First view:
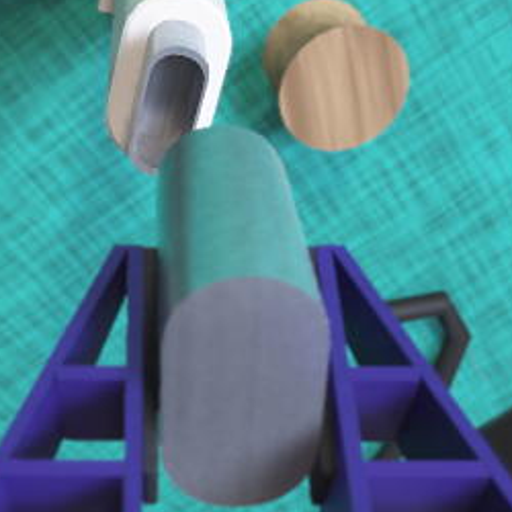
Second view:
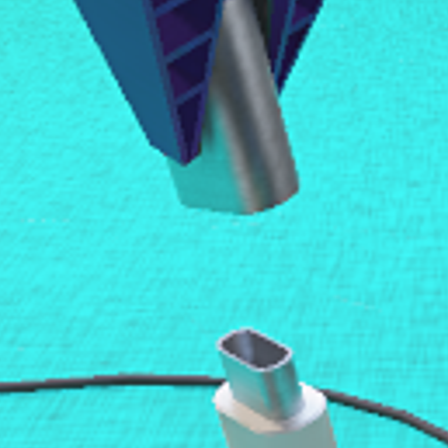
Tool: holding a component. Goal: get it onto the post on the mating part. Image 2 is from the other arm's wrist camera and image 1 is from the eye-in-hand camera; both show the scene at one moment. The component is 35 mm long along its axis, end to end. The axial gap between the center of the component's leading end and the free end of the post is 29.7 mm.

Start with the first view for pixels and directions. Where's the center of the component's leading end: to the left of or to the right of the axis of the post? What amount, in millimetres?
Right, 5.2 mm
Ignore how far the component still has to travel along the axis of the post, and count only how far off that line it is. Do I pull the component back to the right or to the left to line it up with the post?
left
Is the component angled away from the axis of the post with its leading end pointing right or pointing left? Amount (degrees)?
Left, 0.7°
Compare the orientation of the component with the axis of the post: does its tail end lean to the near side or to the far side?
Near side
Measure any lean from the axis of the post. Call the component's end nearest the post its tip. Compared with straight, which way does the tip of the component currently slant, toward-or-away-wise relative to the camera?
Away from the camera
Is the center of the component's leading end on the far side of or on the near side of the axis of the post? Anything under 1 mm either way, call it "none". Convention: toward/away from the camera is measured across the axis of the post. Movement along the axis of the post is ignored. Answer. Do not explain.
Far side
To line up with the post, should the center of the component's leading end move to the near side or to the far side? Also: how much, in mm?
Near side, 2.2 mm
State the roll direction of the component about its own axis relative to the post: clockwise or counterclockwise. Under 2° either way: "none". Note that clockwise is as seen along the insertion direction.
Counterclockwise
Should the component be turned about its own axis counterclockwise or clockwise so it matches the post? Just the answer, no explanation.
Clockwise
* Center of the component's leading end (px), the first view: (217, 227)
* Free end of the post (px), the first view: (168, 113)
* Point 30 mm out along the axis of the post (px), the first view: (172, 215)
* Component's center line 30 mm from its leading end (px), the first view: (238, 370)
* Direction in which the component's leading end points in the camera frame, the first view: [0.00, -0.54, 0.84]
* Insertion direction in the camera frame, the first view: [0.01, -0.57, 0.82]
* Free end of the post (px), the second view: (253, 349)
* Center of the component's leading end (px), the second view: (239, 193)
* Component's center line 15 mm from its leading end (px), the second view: (215, 112)
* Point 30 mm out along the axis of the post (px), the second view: (212, 204)
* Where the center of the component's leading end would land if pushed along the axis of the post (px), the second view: (278, 336)
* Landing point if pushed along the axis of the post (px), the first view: (206, 125)
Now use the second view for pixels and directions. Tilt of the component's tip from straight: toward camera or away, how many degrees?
Toward, 2.0°
